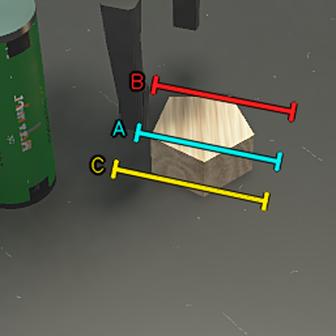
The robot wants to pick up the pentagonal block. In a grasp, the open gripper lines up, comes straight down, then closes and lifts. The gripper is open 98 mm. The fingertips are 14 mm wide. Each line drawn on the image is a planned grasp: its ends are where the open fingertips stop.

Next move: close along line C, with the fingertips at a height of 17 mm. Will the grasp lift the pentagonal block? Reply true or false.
false
